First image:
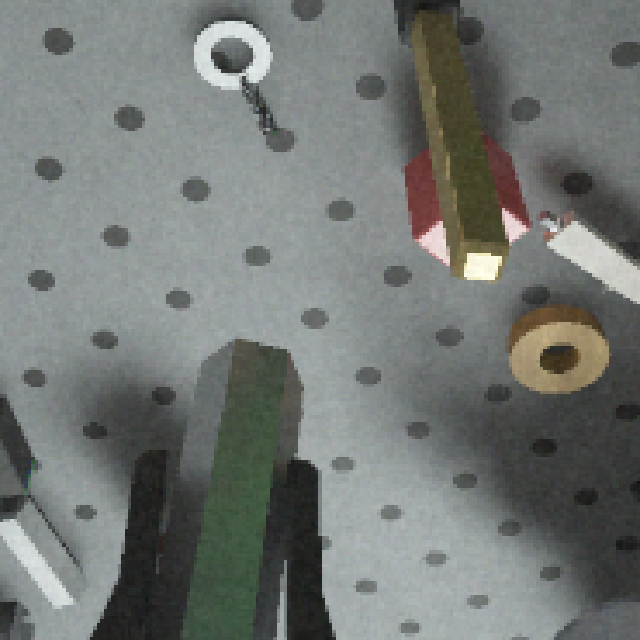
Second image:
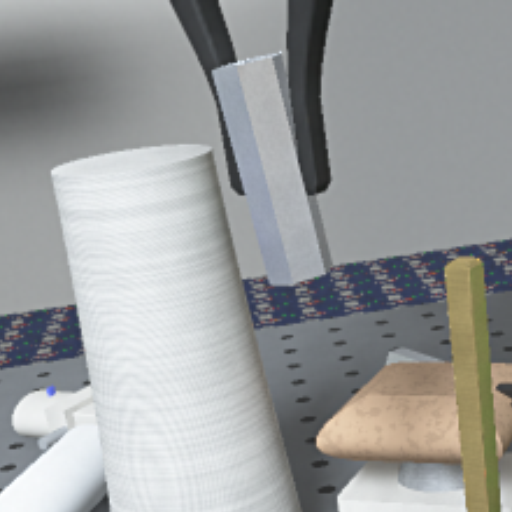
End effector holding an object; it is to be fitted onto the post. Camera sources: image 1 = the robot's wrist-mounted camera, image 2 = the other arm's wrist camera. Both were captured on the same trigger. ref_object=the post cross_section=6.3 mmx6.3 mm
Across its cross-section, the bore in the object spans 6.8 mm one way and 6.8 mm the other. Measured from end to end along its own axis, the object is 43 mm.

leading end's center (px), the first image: (252, 372)
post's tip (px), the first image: (481, 266)
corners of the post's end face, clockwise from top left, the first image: (466, 248), (506, 253), (497, 284), (457, 279)
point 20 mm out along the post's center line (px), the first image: (506, 382)
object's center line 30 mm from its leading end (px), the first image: (220, 571)
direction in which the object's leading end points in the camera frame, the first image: [0.13, -0.56, 0.81]
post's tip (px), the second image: (463, 259)
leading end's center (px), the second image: (301, 275)
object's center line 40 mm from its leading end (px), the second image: (250, 76)
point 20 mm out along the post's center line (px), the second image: (455, 162)
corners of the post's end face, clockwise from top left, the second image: (446, 262), (459, 256), (479, 257), (467, 263)
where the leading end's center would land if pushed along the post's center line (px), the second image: (302, 281)
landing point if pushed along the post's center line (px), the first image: (253, 366)
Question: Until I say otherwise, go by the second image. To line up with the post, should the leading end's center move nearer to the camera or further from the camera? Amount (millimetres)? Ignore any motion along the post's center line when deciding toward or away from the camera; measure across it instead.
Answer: further, 1.9 mm
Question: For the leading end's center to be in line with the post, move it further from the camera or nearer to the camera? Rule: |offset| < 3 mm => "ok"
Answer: ok
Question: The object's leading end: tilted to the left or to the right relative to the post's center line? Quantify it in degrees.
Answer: right, 6°
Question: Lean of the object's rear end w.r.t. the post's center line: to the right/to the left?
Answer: left
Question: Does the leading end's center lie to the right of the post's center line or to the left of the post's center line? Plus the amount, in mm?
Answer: left, 34.7 mm
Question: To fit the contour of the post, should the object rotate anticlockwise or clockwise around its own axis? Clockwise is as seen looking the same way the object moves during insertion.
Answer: anticlockwise
